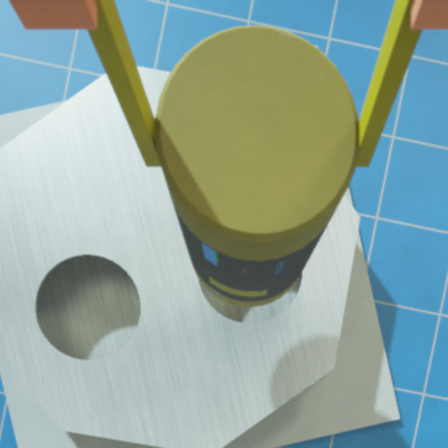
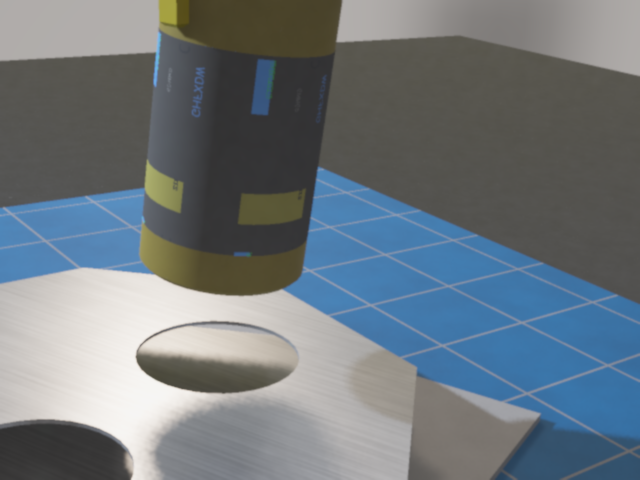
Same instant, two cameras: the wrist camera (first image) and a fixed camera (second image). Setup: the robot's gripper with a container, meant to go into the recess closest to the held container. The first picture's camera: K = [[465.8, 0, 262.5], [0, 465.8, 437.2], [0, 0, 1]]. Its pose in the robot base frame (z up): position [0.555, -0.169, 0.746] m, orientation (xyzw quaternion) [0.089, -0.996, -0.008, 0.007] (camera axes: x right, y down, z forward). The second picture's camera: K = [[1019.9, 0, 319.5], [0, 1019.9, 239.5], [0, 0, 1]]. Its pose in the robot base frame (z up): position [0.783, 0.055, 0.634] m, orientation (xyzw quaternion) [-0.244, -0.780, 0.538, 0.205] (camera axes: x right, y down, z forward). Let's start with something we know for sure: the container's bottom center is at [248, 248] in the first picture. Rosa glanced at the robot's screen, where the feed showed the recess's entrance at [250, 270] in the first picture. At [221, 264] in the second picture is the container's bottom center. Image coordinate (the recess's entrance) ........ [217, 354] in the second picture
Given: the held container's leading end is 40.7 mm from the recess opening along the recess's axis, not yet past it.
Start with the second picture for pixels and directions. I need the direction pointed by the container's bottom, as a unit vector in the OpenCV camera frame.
[-0.14, 0.93, 0.34]
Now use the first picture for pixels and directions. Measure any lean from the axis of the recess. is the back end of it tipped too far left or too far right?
right
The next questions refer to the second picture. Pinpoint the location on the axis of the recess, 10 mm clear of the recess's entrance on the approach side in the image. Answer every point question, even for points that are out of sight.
[218, 332]
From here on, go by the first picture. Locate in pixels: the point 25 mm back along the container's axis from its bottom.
[249, 232]
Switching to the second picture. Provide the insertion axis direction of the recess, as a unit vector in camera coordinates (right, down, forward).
[-0.06, 0.94, 0.34]
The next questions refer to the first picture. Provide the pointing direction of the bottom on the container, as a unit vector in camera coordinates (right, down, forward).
[-0.06, -0.09, 0.99]
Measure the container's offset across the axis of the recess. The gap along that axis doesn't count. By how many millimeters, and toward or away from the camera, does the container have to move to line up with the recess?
1.1 mm away from the camera.
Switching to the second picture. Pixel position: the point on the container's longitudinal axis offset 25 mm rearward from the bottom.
[228, 205]
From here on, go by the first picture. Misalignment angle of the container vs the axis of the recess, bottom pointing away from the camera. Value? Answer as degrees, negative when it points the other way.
4
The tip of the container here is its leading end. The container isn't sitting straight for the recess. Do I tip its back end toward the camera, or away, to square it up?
Away
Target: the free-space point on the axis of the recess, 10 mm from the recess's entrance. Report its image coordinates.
[249, 265]
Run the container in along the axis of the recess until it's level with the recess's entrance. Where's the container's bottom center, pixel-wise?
[249, 272]
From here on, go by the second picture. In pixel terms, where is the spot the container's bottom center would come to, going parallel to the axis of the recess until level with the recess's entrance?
[218, 355]
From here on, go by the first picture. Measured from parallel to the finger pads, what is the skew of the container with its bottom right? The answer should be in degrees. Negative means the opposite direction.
-4
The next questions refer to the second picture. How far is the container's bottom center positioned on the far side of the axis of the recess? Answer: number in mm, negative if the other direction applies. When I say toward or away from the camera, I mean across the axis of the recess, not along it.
-1.2
